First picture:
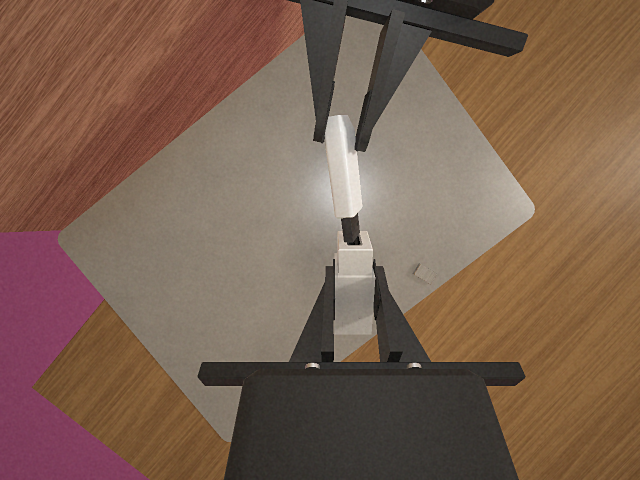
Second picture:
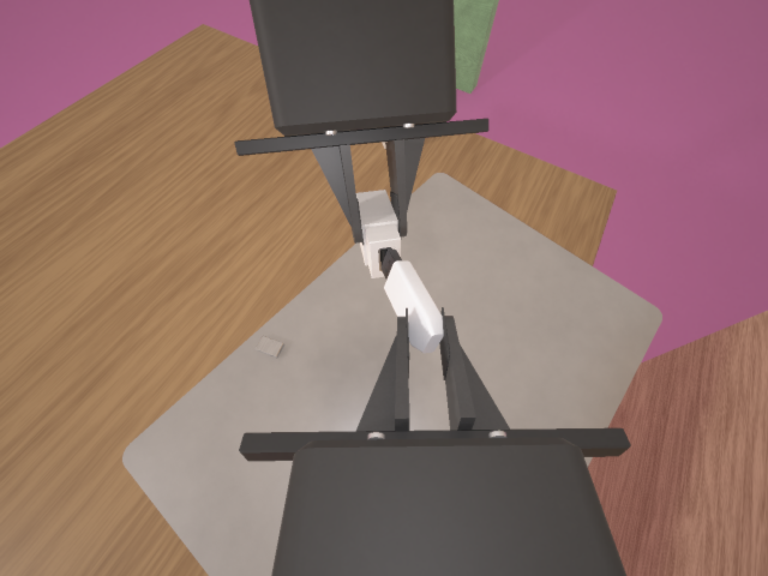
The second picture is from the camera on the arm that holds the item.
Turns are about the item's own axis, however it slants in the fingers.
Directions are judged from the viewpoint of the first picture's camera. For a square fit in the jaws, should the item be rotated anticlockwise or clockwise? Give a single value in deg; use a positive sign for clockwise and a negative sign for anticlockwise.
-20
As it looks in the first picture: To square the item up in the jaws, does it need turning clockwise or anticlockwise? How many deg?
20 deg anticlockwise
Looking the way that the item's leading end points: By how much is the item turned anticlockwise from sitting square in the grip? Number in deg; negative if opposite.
-20
